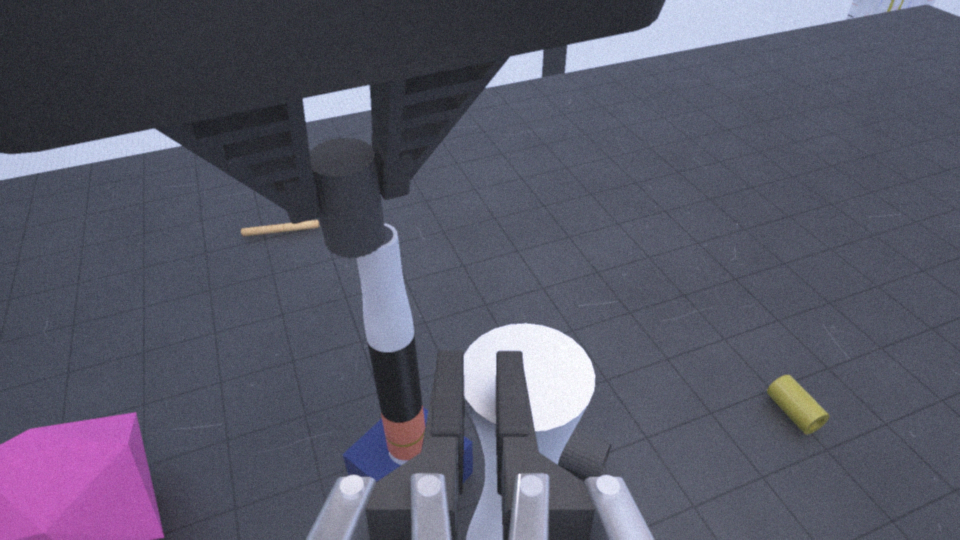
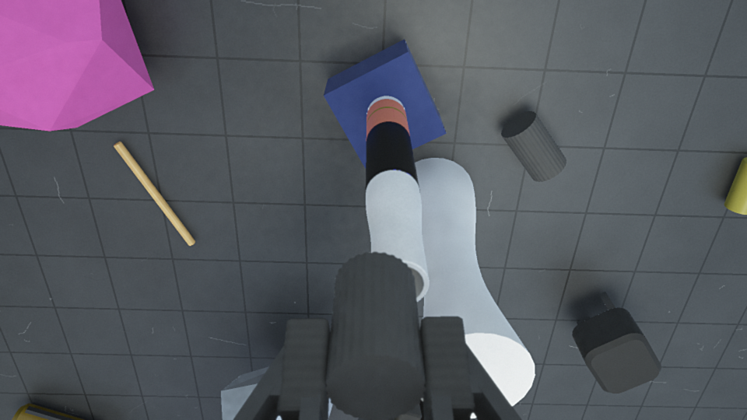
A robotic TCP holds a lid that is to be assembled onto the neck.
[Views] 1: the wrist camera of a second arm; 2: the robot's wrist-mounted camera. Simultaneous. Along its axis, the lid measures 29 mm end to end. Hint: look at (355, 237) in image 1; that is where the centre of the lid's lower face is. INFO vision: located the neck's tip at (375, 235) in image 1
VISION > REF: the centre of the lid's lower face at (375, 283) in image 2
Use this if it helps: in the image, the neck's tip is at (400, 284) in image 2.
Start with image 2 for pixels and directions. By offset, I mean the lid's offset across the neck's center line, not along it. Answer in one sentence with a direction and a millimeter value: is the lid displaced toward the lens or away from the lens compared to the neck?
It is displaced 1.2 mm toward the lens.
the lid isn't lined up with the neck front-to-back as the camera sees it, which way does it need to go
back, away from the camera
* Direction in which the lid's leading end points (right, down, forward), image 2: [0.00, -0.54, 0.84]
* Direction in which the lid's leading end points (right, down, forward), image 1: [-0.01, 0.71, 0.71]
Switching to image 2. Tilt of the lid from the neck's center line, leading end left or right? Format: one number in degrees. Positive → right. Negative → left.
1
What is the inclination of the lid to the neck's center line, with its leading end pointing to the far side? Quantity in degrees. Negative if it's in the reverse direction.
-3
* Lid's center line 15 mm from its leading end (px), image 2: (375, 332)
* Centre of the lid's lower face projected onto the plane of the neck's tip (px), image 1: (355, 238)
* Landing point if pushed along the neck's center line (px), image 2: (375, 281)
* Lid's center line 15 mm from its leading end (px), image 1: (348, 197)
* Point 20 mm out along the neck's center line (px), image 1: (366, 179)
